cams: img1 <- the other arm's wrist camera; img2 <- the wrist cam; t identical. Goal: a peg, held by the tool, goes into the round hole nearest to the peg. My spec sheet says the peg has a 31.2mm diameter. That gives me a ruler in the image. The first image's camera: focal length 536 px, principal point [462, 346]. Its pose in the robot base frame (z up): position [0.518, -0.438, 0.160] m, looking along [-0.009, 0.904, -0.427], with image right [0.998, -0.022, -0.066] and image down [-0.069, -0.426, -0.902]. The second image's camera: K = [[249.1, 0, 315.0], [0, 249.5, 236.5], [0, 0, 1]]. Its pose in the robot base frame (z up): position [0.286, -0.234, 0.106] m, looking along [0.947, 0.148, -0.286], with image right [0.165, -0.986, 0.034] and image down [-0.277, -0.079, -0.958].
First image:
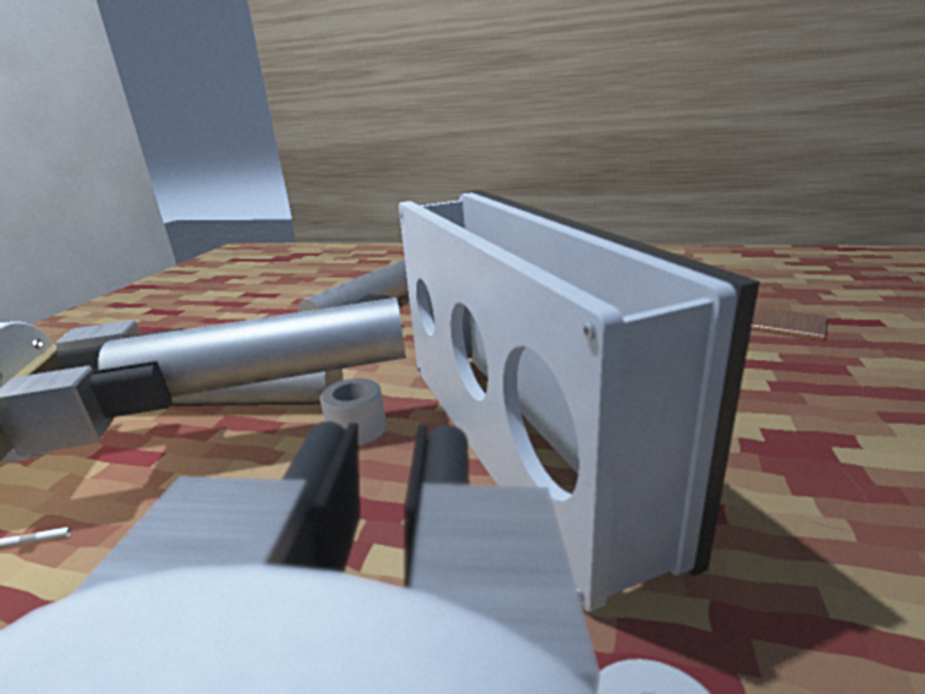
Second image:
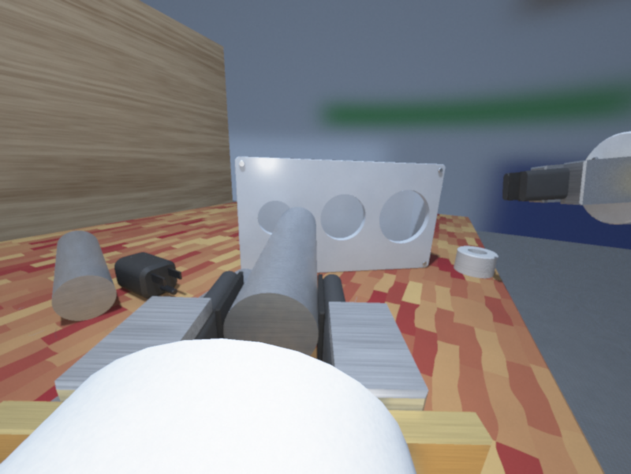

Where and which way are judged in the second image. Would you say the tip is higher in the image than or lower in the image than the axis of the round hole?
lower
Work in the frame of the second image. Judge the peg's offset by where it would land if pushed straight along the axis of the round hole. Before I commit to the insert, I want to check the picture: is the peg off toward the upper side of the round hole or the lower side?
It's off toward the lower side in the picture.
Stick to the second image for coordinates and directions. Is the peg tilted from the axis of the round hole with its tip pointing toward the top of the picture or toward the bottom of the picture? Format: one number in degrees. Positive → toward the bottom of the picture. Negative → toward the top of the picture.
-1
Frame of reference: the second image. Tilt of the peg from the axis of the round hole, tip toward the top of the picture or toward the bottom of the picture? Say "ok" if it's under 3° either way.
ok
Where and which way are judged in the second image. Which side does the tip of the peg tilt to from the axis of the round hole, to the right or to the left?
right
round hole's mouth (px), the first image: [424, 306]
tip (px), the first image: [400, 328]
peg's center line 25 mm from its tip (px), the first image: [351, 336]
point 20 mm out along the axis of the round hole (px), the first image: [389, 313]
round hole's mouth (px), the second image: [275, 218]
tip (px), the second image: [297, 225]
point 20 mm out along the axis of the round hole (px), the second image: [276, 223]
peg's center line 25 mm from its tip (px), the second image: [295, 233]
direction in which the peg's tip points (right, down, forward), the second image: [0.00, -0.31, 0.95]
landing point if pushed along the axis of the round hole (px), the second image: [295, 220]
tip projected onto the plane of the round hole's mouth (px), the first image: [435, 321]
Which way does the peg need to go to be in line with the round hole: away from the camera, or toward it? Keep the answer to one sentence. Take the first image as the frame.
It needs to go away from the camera.
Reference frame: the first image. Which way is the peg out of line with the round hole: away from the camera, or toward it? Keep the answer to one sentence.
It is out of line toward the camera.
